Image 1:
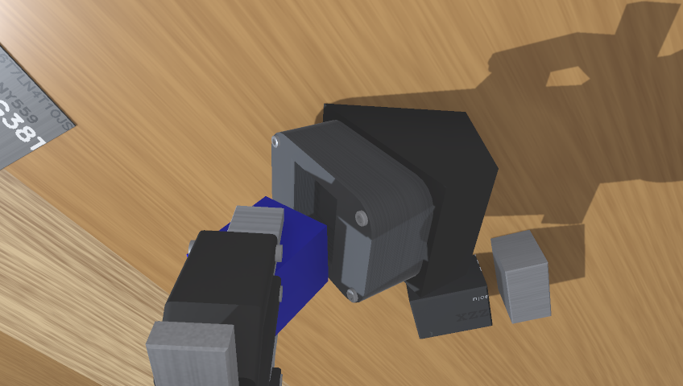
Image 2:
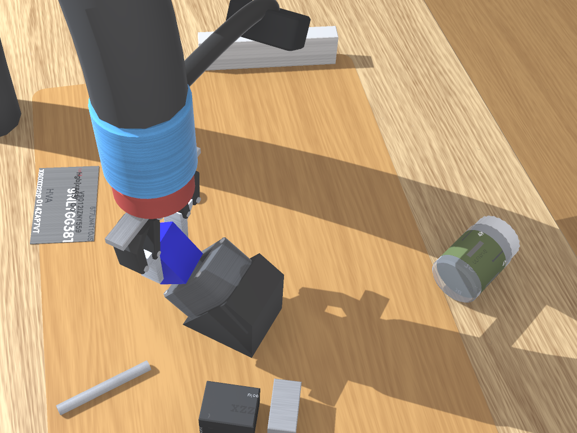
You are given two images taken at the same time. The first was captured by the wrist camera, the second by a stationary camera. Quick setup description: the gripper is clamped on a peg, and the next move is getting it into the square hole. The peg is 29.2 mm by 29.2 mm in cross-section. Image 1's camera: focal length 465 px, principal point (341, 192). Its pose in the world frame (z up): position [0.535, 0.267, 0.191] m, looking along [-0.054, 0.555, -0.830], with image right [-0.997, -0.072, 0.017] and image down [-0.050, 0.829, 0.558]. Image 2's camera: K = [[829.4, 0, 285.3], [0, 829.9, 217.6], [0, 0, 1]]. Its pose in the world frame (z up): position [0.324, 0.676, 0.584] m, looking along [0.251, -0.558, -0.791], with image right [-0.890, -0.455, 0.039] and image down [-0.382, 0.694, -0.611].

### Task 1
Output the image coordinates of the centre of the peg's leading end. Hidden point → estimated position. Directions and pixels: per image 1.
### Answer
(297, 239)
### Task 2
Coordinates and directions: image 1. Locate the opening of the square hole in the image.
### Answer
(311, 213)
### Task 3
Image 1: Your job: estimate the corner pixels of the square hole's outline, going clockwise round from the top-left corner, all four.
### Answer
(292, 161), (335, 200), (330, 266), (291, 223)
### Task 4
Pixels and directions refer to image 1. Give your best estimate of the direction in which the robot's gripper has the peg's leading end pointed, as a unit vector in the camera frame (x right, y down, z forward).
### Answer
[0.58, -0.50, 0.64]
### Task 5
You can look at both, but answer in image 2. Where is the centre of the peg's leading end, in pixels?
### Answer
(181, 269)
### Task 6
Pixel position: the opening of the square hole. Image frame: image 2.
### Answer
(192, 268)
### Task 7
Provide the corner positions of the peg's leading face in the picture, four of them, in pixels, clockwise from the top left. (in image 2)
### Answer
(177, 254), (203, 253), (185, 283), (160, 284)
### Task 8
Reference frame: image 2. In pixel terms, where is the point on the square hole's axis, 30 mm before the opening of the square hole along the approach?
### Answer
(163, 244)
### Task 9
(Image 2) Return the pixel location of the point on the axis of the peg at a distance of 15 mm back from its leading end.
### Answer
(169, 256)
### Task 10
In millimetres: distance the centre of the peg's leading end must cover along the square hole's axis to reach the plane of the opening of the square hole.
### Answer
7.6 mm
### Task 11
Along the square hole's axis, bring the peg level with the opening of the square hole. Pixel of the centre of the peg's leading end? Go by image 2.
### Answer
(189, 275)
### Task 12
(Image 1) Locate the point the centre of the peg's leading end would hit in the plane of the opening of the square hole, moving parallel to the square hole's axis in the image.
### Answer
(314, 233)
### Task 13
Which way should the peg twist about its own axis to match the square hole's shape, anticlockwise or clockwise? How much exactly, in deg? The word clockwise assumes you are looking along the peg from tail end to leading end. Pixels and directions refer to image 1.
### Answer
0.0°
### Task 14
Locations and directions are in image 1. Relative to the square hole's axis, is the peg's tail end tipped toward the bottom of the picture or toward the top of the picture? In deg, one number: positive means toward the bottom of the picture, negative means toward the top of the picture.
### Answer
18.1
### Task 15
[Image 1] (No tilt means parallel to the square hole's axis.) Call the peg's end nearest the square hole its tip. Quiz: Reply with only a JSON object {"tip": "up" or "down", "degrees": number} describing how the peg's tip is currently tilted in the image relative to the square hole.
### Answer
{"tip": "up", "degrees": 18.1}
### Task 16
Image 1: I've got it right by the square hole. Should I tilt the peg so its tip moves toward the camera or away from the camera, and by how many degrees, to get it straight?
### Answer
Tip toward the camera, 11.7°
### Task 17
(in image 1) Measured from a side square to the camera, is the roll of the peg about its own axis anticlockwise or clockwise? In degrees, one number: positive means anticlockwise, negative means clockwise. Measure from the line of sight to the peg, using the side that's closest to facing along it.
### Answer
35.8
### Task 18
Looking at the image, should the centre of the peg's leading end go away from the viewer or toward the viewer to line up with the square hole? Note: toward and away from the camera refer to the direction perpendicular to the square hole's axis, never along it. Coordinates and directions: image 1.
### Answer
Toward
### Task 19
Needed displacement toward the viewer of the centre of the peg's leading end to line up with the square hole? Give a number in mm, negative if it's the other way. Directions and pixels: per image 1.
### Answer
3.2
